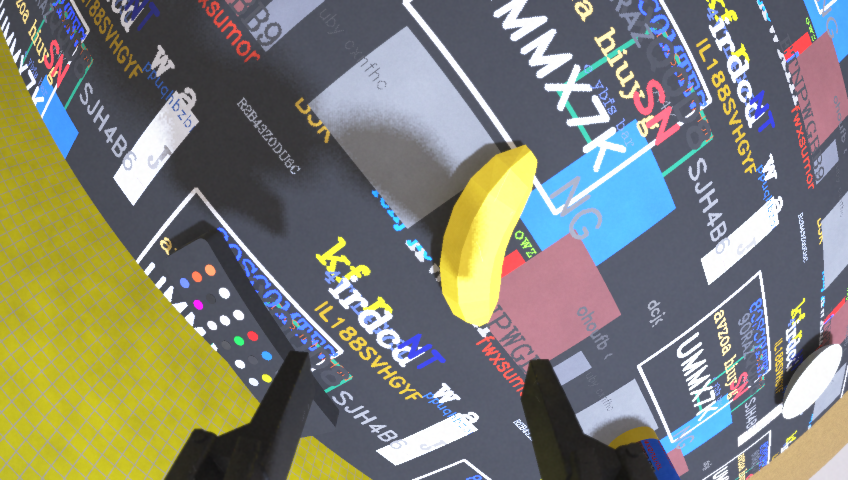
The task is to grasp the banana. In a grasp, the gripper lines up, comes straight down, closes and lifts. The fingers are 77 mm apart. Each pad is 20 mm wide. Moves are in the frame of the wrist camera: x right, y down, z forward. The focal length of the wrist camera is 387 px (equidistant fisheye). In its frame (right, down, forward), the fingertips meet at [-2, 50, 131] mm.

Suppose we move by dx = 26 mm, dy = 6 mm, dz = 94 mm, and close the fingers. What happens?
A finger catches its edge, and pushes it aside.

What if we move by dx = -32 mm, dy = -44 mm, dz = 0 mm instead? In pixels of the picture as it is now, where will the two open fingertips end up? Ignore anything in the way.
[228, 250] and [437, 259]

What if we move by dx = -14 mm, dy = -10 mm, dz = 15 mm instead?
[287, 336] and [481, 346]
